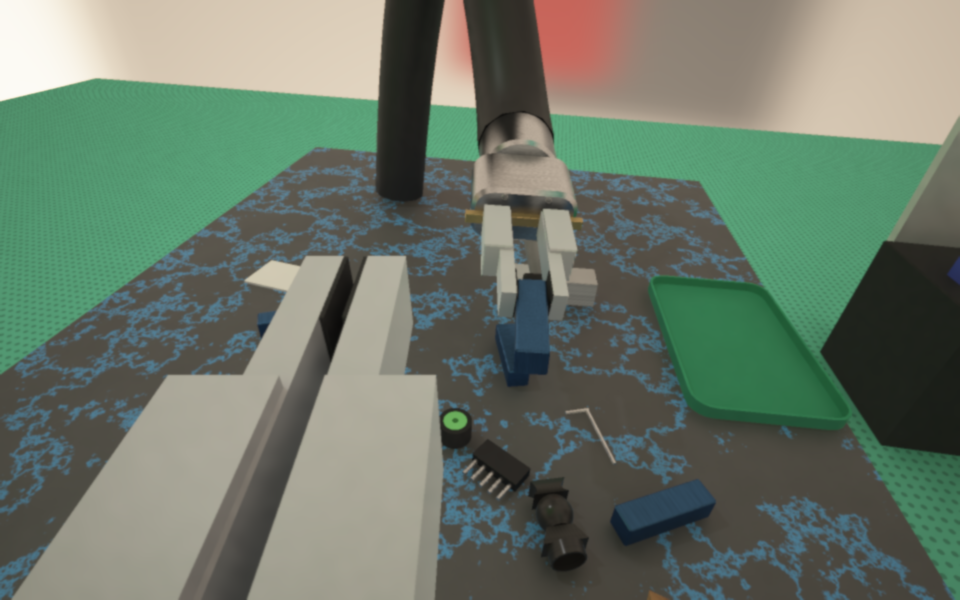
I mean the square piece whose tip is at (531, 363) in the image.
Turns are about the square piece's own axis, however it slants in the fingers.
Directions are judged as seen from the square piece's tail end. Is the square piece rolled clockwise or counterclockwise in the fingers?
clockwise
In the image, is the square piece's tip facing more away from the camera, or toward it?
toward
